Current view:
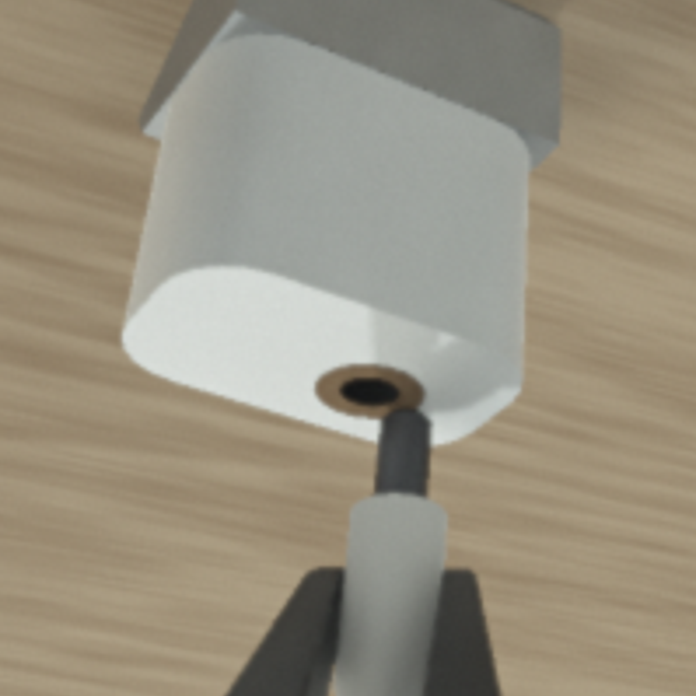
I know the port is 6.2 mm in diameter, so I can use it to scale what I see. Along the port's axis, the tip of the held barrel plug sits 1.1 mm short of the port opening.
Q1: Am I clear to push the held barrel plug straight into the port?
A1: Not yet. Shift the held barrel plug 4.0 mm left and 2.8 mm closer to the camera. Then slide it straight in.

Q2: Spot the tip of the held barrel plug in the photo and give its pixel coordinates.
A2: (406, 416)

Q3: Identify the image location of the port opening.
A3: (369, 391)

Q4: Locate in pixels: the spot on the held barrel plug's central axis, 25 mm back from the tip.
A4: (388, 653)

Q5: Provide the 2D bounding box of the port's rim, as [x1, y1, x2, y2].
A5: [339, 376, 400, 406]

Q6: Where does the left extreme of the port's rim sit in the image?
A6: (339, 389)

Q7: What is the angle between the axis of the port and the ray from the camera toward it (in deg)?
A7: 61 degrees

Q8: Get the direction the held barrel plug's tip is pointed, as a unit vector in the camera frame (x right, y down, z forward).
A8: [0.00, -0.78, 0.63]

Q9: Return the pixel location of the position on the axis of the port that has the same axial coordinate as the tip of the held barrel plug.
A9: (369, 401)

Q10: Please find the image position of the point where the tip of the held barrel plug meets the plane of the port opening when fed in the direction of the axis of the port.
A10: (407, 407)
